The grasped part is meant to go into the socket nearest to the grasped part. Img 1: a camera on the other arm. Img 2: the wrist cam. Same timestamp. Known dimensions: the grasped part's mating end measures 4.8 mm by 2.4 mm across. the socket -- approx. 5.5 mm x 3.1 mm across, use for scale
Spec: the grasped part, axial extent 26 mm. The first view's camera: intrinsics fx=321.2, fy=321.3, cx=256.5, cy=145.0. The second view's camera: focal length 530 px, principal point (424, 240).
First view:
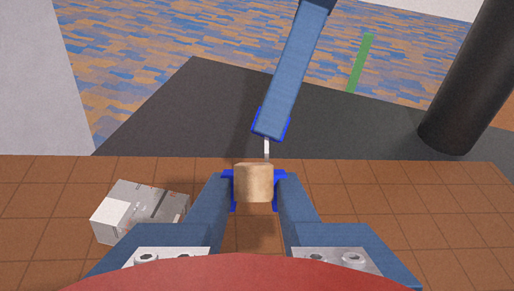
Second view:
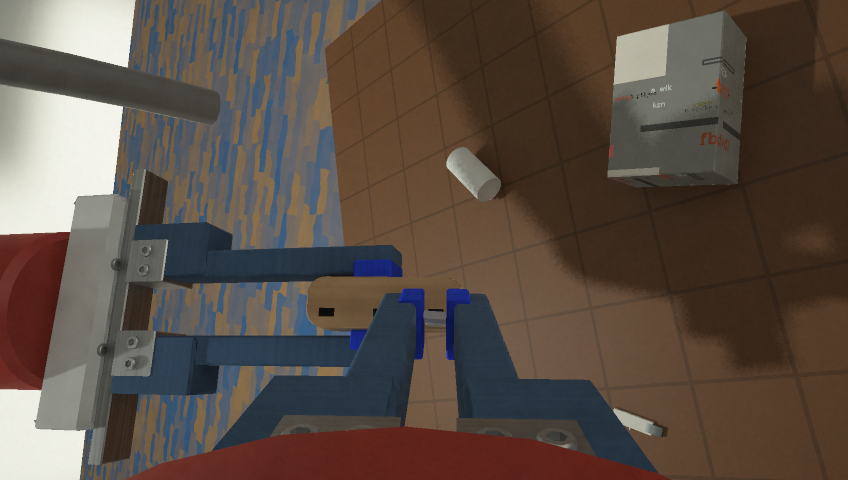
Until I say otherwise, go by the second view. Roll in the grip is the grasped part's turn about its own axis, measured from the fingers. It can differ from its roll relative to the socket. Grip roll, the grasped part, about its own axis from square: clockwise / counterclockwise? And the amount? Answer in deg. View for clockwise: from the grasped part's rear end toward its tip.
clockwise, 4°

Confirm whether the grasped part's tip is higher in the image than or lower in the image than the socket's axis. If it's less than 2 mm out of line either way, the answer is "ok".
lower

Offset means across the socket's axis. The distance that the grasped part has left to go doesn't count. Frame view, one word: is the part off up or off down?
down

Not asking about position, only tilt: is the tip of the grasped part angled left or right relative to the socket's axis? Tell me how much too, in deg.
0°

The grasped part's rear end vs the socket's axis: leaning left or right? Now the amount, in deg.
0°
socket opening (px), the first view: (260, 162)
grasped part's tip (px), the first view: (266, 162)
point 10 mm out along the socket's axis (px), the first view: (260, 145)
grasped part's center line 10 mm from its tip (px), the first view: (266, 145)
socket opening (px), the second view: (435, 313)
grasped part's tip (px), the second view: (435, 323)
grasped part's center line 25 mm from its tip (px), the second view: (435, 315)
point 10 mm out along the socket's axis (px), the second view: (435, 310)
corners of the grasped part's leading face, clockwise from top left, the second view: (428, 319), (442, 320), (442, 327), (428, 326)
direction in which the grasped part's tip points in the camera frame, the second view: [0.03, 0.25, 0.97]
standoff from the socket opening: 0.2 mm
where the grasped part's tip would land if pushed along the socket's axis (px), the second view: (435, 323)
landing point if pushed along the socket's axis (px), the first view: (266, 162)

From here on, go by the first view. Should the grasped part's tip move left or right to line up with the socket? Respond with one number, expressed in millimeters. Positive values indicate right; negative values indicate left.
-3.5
